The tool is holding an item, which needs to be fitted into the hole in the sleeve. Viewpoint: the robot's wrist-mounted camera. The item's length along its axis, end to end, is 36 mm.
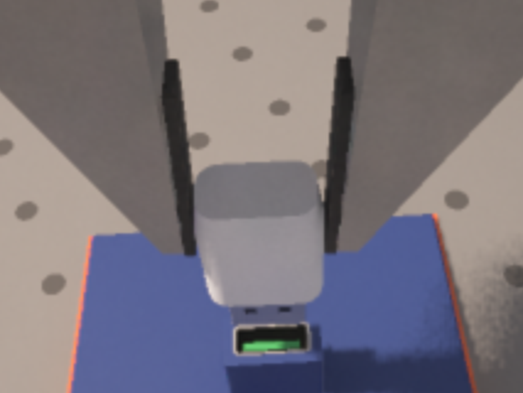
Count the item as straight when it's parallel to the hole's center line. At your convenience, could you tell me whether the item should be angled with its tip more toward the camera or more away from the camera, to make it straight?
Toward
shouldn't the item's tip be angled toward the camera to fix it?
yes
